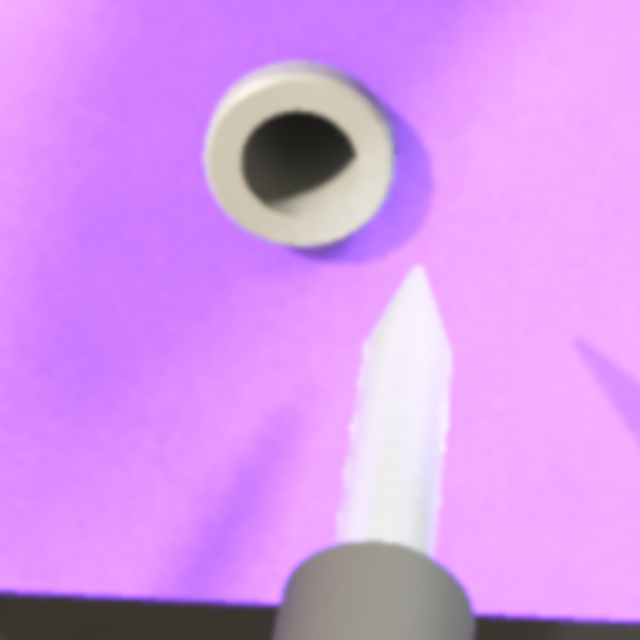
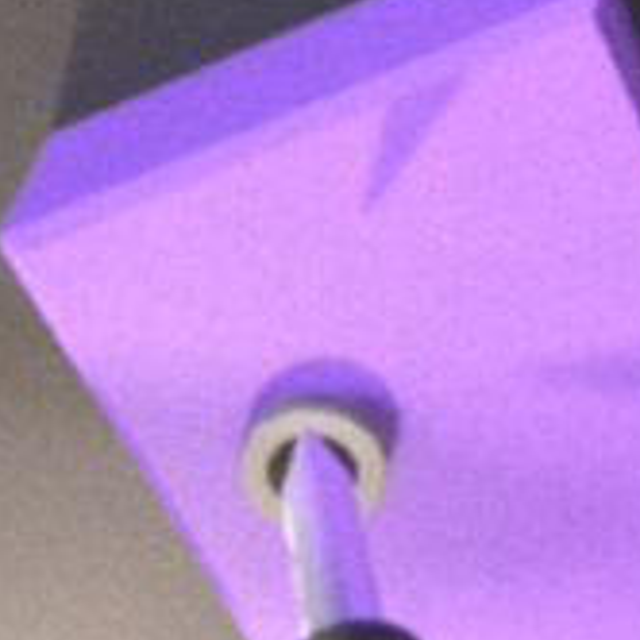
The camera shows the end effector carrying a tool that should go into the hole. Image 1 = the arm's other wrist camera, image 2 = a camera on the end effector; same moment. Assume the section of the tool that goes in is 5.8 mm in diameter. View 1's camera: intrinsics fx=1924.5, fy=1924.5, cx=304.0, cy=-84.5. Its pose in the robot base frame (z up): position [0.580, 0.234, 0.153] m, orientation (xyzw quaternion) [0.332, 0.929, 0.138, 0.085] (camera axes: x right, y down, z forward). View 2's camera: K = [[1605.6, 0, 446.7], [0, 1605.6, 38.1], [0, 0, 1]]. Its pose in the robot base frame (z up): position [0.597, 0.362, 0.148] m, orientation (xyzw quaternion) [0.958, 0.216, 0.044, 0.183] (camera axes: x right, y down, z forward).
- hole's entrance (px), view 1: [299, 164]
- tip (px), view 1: [417, 271]
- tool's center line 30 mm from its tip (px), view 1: [377, 611]
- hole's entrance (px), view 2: [312, 472]
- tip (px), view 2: [306, 431]
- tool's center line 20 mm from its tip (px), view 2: [336, 586]
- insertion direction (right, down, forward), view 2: [0.00, -0.37, 0.93]
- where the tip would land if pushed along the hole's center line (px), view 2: [313, 382]
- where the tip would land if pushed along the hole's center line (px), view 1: [418, 222]
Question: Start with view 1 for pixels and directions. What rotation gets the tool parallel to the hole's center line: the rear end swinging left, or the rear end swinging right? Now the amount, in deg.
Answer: right, 3 degrees
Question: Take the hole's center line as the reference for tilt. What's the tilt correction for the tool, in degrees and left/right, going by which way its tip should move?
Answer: 3° left
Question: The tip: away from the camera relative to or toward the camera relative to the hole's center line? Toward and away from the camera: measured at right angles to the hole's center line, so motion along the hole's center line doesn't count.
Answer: away
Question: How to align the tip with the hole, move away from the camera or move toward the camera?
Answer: toward
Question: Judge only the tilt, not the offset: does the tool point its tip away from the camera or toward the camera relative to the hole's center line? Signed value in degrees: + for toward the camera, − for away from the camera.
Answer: 10
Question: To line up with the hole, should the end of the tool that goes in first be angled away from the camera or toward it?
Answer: away
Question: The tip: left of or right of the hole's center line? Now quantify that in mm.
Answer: right, 9.0 mm
